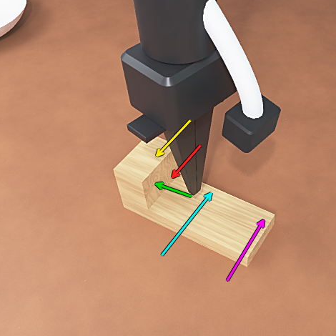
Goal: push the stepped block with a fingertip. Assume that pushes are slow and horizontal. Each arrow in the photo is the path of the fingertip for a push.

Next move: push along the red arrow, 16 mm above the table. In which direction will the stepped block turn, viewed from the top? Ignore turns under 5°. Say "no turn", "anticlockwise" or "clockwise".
anticlockwise
